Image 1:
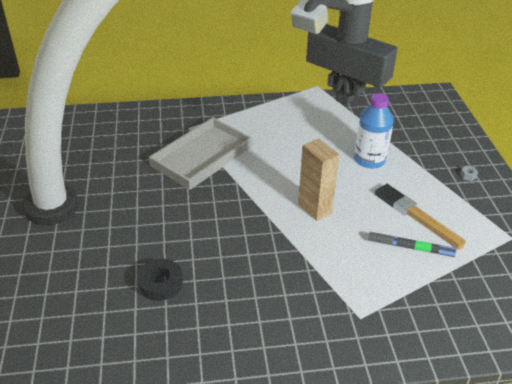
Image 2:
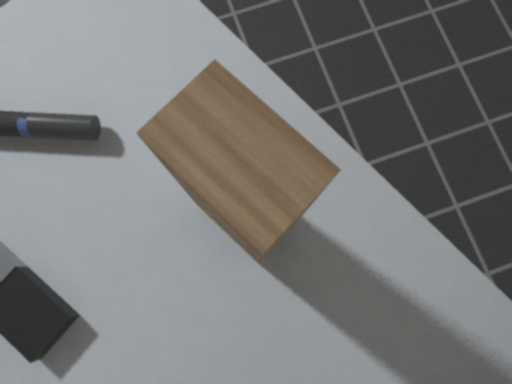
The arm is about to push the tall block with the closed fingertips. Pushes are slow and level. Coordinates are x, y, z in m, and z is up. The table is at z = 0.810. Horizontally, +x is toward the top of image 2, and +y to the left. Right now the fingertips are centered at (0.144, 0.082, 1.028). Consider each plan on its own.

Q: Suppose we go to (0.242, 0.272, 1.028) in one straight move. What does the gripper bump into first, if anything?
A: Nothing

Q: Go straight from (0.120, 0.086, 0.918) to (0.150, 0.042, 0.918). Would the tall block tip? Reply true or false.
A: true

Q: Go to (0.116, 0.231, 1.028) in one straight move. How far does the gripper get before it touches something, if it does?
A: All the way
